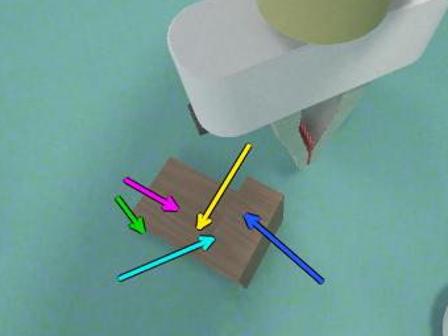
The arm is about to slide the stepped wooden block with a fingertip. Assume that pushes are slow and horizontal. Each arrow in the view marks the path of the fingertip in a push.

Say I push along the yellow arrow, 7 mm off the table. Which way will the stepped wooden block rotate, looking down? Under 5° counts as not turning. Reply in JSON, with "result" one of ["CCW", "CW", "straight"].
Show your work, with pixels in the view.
The push goes from [248, 145] to [199, 227].
In the view, it goes mostly down.
The center of mass is at [229, 227]. Projected to the push's height, it's at [231, 232].
The push's line passes left of the center of mass.
Pushing down, left of the center of mass, turns it counterclockwise.
Answer: {"result": "CCW"}
